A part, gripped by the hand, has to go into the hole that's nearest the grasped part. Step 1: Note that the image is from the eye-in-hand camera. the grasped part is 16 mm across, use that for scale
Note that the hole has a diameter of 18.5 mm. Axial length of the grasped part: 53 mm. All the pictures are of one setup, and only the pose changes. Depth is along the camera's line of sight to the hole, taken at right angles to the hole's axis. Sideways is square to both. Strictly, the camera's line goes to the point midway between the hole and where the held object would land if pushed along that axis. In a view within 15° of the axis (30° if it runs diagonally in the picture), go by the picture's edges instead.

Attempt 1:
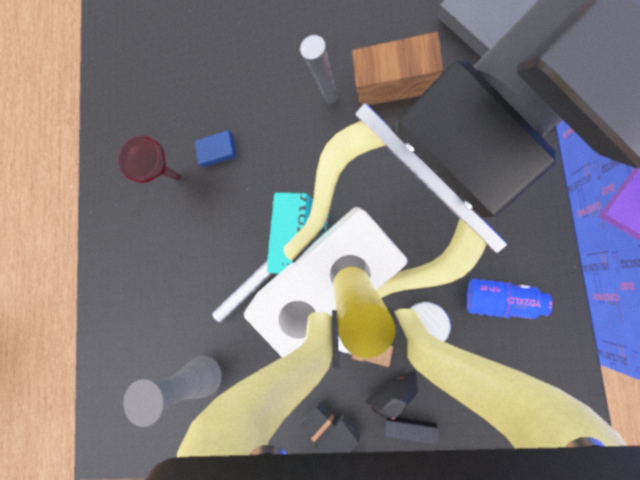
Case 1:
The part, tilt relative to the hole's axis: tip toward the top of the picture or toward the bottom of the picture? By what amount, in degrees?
down, 1 deg

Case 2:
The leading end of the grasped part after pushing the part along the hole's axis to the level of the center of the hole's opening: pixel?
(350,279)

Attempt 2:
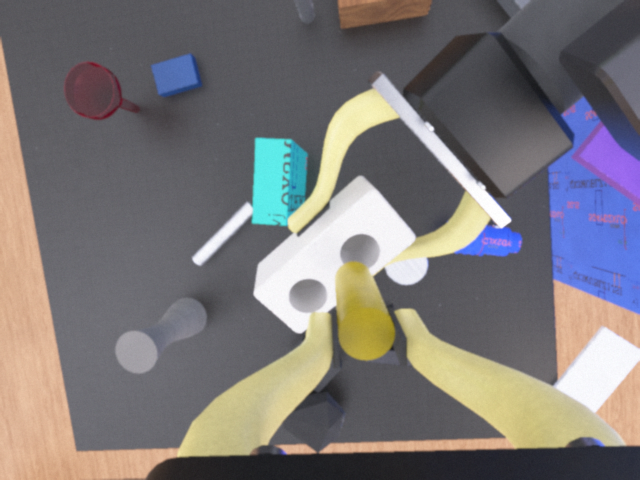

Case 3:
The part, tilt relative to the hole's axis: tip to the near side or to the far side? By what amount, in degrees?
far side, 12 deg

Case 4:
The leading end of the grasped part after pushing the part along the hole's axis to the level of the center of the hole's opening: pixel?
(348,266)

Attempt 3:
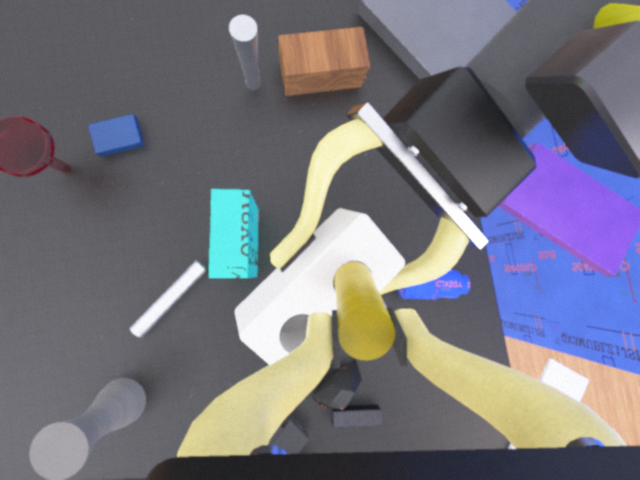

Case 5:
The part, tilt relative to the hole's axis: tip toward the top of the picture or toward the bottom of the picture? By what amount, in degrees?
up, 1 deg

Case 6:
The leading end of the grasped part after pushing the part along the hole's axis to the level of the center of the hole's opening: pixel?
(350,277)

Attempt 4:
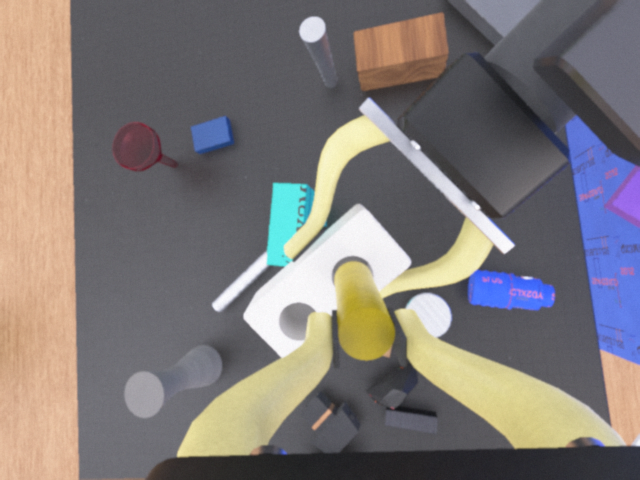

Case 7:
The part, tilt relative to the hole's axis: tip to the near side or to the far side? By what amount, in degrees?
0 deg

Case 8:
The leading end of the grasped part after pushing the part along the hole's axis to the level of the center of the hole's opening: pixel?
(352,276)

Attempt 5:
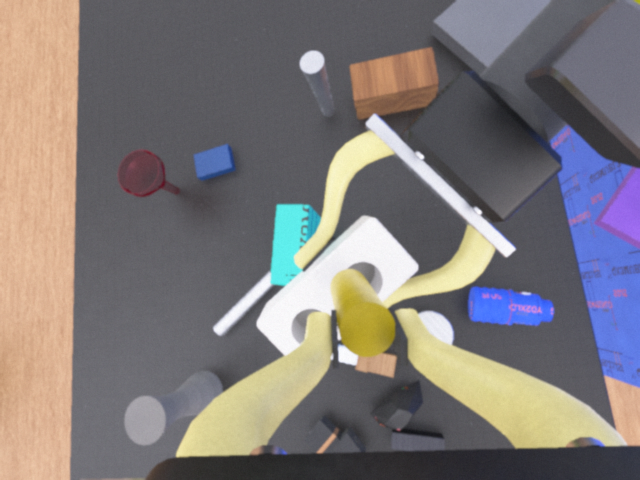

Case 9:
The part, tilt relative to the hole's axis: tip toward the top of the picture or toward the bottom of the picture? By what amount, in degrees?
0 deg

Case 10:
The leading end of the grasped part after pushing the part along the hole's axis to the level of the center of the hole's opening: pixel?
(346,282)

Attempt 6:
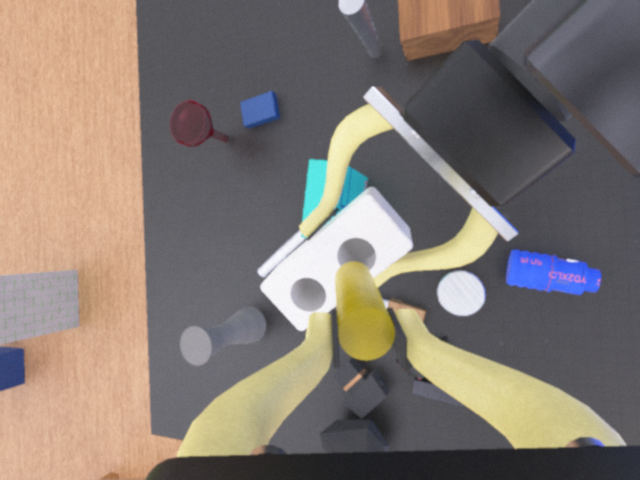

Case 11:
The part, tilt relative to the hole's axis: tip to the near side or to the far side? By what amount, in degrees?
far side, 7 deg

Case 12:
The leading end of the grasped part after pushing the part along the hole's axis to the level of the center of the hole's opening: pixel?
(357,264)

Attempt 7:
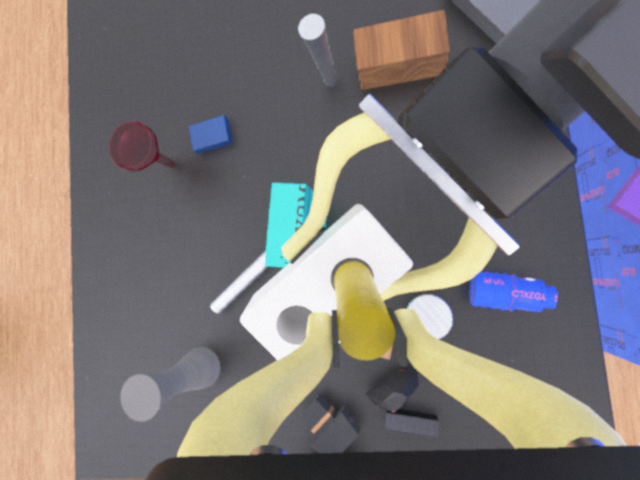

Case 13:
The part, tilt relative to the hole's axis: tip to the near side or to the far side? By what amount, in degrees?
0 deg

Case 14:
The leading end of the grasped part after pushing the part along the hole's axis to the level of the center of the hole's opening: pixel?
(353,279)

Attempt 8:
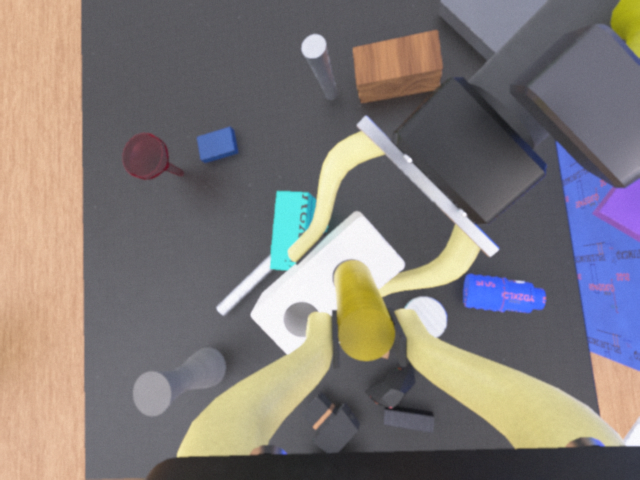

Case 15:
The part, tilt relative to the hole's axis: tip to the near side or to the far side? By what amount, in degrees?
near side, 2 deg

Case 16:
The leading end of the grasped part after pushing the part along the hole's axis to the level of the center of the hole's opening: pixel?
(350,267)
